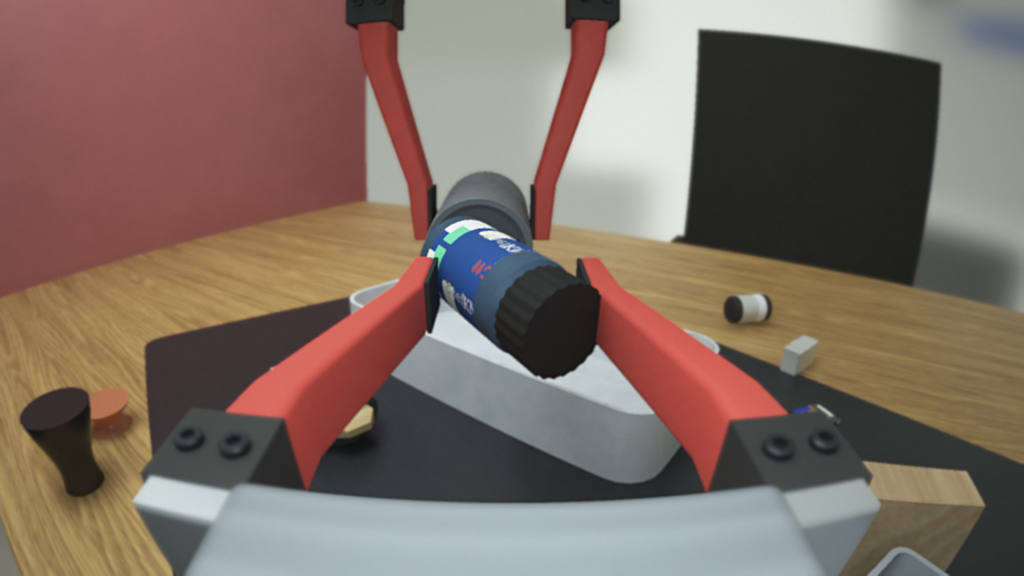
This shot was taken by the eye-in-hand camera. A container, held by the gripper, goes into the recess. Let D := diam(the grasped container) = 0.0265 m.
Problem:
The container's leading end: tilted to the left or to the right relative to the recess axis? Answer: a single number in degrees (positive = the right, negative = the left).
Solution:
-31.9
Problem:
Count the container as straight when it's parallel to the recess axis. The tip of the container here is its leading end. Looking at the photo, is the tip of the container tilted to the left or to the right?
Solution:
To the left.
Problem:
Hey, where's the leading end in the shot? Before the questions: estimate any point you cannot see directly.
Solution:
x=454, y=254
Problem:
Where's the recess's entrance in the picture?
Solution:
x=478, y=250
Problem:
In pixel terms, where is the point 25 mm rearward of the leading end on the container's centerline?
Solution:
x=495, y=282
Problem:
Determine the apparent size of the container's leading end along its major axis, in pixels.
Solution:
70
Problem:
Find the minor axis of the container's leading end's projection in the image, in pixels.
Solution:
58
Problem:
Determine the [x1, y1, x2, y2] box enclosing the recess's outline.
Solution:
[437, 210, 520, 288]
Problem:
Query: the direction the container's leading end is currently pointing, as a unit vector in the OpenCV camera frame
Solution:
[-0.54, -0.37, 0.76]
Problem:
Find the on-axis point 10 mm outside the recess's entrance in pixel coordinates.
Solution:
x=477, y=260
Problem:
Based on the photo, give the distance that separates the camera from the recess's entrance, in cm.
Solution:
16.8 cm
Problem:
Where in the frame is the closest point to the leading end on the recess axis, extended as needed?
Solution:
x=477, y=256
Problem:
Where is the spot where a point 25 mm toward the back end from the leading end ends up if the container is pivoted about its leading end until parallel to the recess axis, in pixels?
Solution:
x=446, y=284
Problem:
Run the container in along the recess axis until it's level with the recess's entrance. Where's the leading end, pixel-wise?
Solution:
x=456, y=248
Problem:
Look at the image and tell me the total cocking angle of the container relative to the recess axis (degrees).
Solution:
32.4
